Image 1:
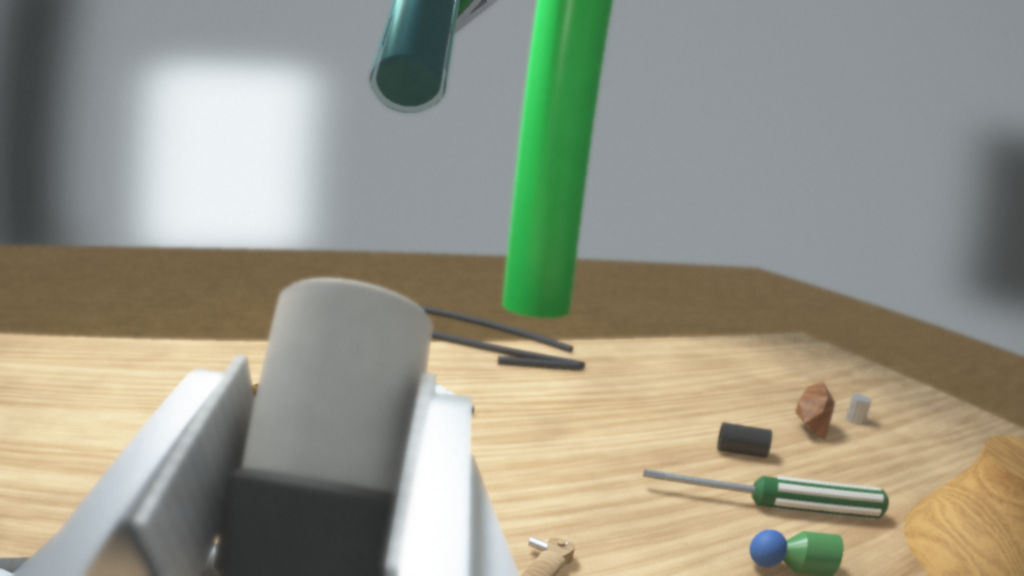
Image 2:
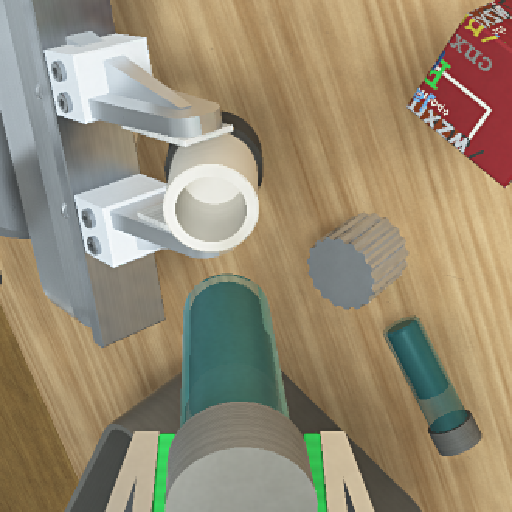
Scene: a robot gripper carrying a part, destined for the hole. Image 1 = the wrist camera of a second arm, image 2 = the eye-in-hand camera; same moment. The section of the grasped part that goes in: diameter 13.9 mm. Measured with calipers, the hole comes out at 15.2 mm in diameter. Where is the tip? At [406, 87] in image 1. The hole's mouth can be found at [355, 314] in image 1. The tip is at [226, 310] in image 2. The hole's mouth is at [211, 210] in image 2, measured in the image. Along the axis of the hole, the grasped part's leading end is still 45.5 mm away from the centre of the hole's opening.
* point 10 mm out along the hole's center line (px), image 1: [369, 247]
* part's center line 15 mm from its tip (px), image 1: [417, 39]
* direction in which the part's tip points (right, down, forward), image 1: [-0.02, 0.87, -0.49]
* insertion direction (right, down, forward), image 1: [-0.07, 0.89, -0.45]
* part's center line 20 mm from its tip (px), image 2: [231, 374]
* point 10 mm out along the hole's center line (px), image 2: [209, 229]
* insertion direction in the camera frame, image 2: [0.00, -0.42, 0.91]
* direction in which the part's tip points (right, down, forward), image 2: [-0.05, -0.37, 0.93]
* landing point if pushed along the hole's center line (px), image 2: [229, 202]
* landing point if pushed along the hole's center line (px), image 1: [351, 325]
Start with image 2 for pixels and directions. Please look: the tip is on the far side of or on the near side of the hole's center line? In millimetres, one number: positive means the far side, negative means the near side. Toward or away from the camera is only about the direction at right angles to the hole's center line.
-2
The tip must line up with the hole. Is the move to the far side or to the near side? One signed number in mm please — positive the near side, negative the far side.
-2
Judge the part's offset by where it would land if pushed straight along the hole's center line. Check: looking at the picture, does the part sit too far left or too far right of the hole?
Too far right
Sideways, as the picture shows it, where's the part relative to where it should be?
Too far right
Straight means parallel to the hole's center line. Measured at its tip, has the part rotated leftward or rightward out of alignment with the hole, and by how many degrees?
Leftward, 3°
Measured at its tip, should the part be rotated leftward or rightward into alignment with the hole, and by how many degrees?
Rightward, 3°
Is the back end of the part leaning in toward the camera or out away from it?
toward
